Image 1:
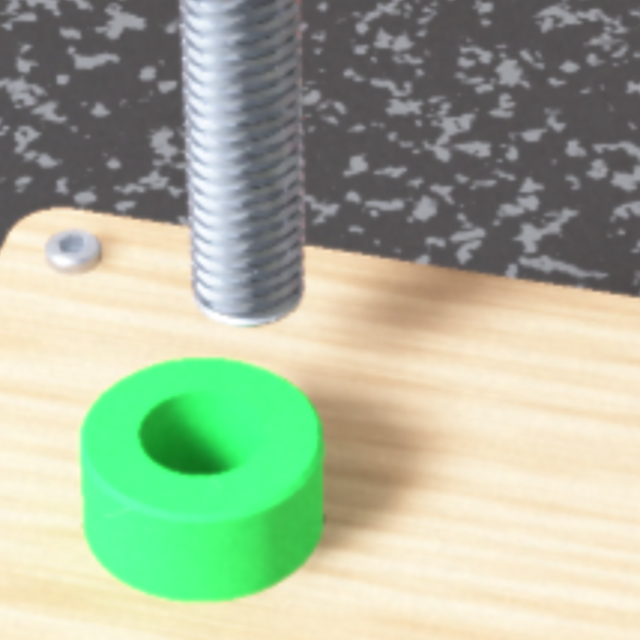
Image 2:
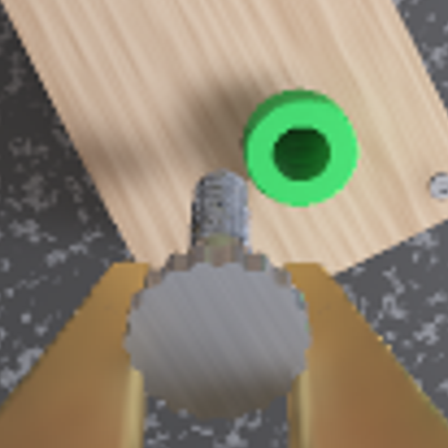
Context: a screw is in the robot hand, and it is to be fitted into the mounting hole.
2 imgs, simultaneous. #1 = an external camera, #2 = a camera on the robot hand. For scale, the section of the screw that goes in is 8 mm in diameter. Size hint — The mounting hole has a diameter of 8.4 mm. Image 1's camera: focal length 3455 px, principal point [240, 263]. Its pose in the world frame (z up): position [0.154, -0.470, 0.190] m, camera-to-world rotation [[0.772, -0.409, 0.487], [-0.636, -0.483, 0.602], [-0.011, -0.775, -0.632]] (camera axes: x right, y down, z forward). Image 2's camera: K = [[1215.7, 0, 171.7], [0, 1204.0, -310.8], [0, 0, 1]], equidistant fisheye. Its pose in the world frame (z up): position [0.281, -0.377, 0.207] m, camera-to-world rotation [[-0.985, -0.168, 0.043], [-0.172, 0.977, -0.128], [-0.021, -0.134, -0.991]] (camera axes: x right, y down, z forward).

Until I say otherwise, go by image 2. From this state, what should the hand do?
Move the screw 12.4 mm right and 3.4 mm towards the camera. Then push it straight in.
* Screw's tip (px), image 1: [248, 295]
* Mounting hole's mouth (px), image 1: [201, 433]
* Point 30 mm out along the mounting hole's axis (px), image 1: [192, 66]
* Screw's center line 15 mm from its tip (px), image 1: [243, 115]
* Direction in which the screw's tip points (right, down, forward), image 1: [0.02, 0.80, 0.60]
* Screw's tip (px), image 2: [220, 195]
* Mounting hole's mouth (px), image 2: [301, 154]
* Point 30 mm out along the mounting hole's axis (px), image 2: [322, 214]
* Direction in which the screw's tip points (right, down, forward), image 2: [0.04, 0.10, 0.99]
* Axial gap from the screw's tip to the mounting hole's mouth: 1.5 mm
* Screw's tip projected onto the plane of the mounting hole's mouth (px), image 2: [220, 192]
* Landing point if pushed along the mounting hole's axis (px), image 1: [248, 312]
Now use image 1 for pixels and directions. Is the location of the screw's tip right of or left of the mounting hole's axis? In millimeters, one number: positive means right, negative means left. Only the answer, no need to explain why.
+3.4
